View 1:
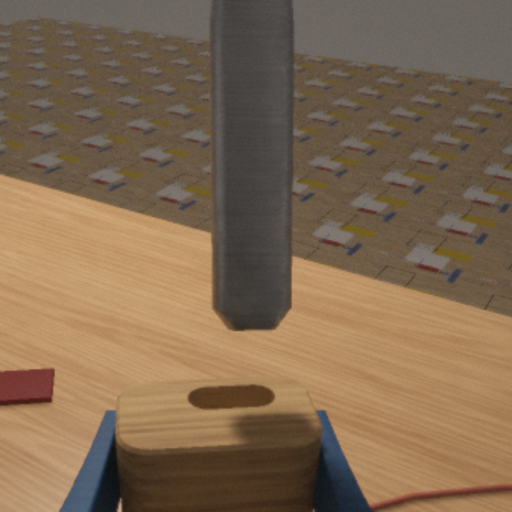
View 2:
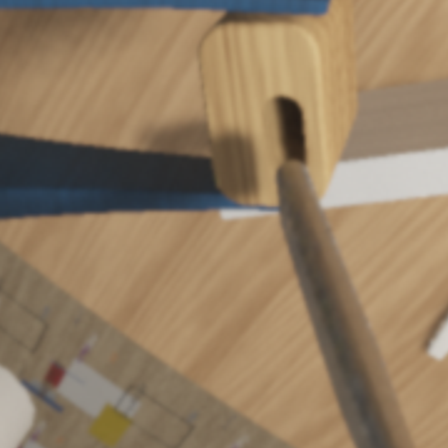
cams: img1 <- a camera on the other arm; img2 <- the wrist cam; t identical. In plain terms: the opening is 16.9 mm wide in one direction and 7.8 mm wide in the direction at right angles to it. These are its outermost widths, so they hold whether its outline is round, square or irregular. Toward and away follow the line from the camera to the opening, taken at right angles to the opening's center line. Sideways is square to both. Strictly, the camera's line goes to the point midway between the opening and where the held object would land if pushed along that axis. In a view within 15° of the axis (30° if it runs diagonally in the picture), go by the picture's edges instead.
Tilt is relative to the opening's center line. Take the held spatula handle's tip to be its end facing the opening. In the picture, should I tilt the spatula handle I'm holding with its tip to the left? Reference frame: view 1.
Yes
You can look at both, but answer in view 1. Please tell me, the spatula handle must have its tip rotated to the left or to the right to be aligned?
To the left.
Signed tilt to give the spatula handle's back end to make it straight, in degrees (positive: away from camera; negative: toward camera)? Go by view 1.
-22°
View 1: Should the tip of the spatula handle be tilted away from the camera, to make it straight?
Yes
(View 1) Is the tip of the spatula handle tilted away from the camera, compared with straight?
No
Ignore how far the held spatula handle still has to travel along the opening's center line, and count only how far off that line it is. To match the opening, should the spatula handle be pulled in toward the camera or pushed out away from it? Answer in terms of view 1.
Pulled in
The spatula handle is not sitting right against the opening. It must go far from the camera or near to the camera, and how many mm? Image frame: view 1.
Near to the camera, by 4 mm.
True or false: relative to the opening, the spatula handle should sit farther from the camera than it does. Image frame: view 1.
False
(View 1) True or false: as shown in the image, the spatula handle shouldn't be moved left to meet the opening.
False
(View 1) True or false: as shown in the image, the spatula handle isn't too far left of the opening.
True
